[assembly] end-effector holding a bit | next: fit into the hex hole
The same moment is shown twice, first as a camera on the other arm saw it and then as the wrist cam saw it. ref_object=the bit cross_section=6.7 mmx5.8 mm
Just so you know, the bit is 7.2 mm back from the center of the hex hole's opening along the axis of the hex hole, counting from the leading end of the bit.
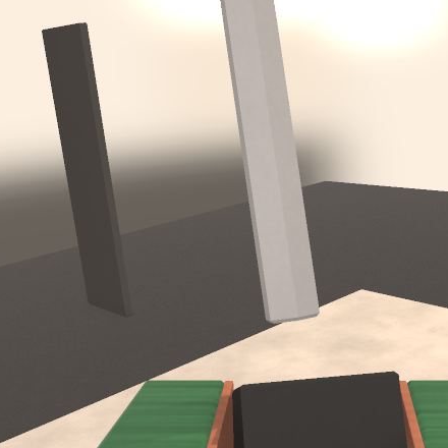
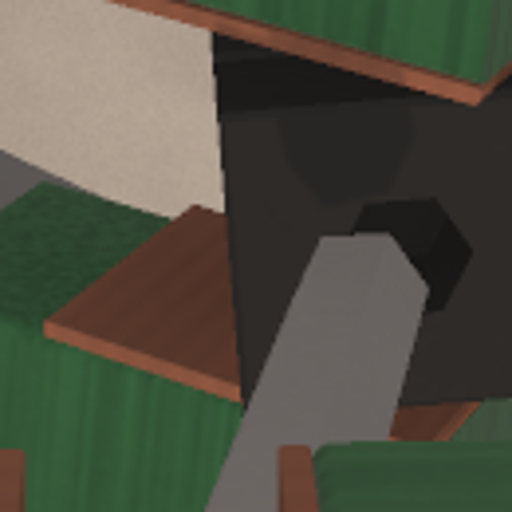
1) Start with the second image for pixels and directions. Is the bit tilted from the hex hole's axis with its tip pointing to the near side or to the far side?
Far side
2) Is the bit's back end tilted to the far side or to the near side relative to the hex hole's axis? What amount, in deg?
6.4 degrees to the near side
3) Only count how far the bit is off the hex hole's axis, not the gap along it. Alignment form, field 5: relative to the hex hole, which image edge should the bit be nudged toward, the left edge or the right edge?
Right edge
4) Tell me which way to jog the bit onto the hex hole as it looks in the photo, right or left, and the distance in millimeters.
Right, 2 millimeters
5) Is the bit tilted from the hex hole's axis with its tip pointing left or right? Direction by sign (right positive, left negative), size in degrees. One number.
+9.4
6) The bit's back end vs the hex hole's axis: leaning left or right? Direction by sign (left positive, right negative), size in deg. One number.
+9.4
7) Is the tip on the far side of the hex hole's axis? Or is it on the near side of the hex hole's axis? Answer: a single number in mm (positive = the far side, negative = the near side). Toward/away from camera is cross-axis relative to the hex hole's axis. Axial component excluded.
-2
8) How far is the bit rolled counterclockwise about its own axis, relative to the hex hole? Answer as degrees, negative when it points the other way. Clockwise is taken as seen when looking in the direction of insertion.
+1.6
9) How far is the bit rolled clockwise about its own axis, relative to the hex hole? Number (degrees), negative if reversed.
-1.6
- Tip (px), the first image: [292, 319]
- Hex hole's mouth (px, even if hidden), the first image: [306, 381]
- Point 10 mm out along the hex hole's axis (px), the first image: [299, 298]
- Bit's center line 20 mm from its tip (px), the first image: [268, 151]
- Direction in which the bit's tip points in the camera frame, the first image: [0.14, 0.99, -0.04]
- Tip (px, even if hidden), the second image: [362, 289]
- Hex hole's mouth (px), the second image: [404, 257]
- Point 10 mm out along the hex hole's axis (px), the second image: [422, 334]
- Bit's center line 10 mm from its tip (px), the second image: [338, 356]
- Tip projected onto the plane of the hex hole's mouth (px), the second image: [351, 236]
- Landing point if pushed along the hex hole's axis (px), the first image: [298, 381]
